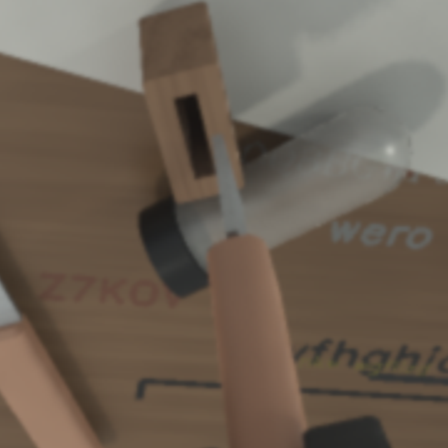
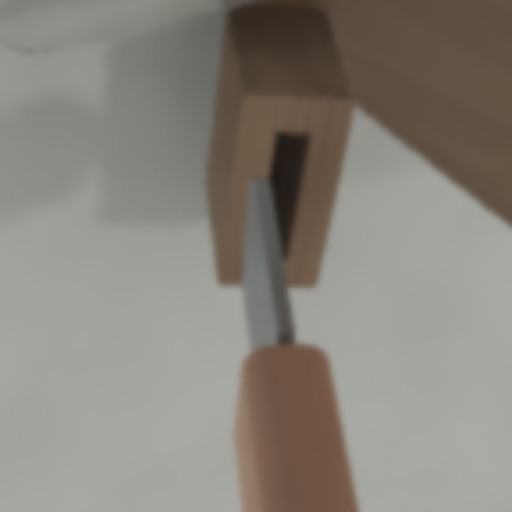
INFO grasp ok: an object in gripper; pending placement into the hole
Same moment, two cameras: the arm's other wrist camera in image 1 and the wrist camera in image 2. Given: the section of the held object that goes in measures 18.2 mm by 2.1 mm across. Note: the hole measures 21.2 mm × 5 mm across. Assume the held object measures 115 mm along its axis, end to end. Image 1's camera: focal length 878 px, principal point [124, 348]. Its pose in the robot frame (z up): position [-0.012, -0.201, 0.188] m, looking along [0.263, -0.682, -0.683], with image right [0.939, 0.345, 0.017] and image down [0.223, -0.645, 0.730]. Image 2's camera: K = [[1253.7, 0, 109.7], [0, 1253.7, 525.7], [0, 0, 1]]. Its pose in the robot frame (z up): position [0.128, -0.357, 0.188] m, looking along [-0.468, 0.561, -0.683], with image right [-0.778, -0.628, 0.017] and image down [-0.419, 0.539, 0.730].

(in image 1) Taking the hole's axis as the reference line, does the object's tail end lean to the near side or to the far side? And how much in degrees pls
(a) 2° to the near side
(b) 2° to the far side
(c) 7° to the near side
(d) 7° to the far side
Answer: a
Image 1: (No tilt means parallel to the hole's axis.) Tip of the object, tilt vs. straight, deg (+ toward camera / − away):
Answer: -2°
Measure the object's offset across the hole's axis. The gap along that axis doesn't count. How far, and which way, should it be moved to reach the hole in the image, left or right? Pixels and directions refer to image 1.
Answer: 5.5 mm left
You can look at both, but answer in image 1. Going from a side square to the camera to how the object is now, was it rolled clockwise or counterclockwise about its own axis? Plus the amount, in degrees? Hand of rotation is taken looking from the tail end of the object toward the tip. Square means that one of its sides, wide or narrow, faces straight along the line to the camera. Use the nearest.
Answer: 6° counterclockwise
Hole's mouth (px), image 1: [195, 138]
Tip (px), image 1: [224, 150]
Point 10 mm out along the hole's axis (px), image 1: [199, 165]
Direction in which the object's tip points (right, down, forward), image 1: [-0.01, -0.70, 0.71]
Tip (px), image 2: [250, 203]
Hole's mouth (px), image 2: [282, 198]
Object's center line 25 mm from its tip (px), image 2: [267, 316]
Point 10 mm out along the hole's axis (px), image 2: [290, 237]
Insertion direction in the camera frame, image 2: [-0.02, -0.73, 0.68]
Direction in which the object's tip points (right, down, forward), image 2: [-0.02, -0.76, 0.65]
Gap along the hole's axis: 4.5 mm
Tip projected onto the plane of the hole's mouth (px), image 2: [247, 186]
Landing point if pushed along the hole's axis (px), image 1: [222, 138]
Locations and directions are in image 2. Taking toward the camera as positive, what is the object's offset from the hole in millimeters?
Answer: 3.3 mm
